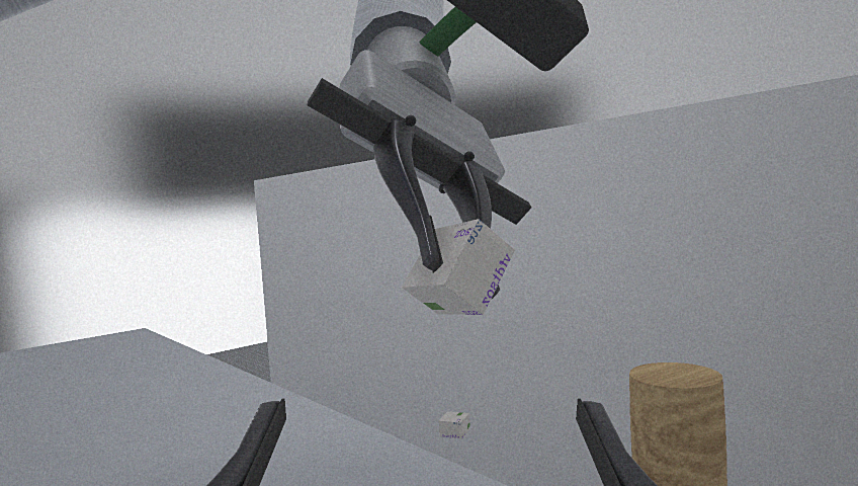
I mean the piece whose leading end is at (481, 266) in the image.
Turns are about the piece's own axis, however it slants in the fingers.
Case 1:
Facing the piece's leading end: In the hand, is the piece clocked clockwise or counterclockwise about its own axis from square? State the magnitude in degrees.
Clockwise, 11°

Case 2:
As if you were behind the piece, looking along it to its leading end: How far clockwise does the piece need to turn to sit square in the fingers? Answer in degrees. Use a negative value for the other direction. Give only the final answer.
11

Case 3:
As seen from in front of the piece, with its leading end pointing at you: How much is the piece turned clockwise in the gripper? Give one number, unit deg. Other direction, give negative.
11
